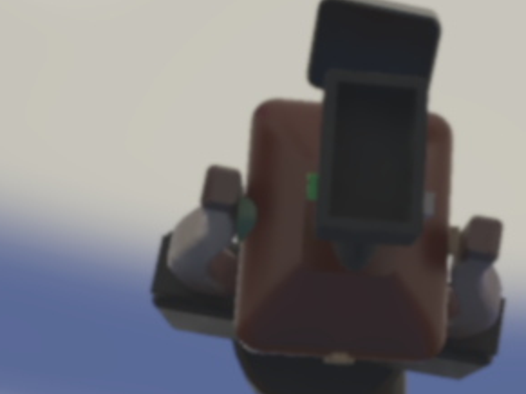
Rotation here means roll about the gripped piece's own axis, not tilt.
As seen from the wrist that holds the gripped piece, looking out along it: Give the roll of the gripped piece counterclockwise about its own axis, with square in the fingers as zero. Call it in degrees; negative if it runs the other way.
-7

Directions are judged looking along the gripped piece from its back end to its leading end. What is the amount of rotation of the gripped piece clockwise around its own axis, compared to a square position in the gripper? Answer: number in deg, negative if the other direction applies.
7

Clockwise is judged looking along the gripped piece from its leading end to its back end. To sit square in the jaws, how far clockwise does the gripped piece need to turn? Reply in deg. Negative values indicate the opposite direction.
7
